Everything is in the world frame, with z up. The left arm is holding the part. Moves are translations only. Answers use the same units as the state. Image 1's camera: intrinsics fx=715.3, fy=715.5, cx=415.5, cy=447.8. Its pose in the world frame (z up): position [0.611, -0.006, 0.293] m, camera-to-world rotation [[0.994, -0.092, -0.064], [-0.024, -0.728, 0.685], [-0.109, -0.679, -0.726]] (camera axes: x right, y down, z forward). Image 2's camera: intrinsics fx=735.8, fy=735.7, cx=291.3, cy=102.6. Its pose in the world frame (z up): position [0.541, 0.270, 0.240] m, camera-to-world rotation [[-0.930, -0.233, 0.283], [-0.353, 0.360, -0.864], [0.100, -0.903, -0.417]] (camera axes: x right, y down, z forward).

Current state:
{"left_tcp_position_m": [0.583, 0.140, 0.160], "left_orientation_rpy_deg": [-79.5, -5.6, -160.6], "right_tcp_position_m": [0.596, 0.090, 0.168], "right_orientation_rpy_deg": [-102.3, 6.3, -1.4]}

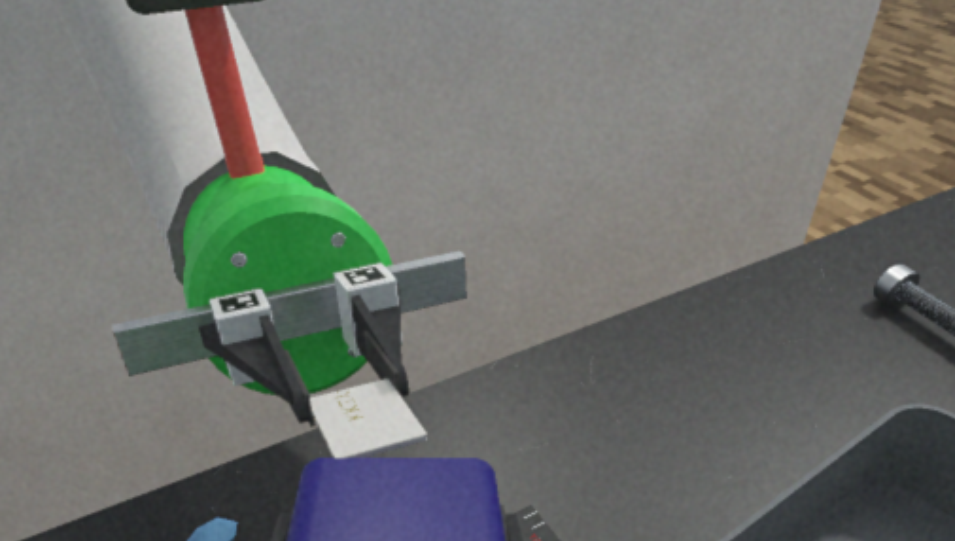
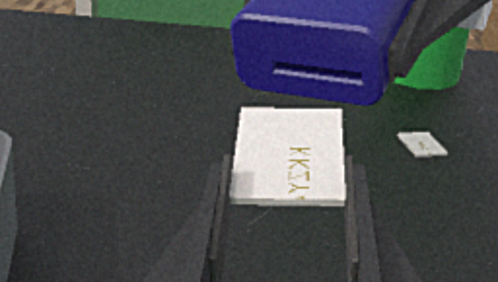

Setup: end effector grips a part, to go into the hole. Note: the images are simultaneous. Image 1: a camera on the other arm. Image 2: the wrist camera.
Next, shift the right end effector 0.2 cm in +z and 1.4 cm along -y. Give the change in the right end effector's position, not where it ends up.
[0.000, -0.014, 0.002]
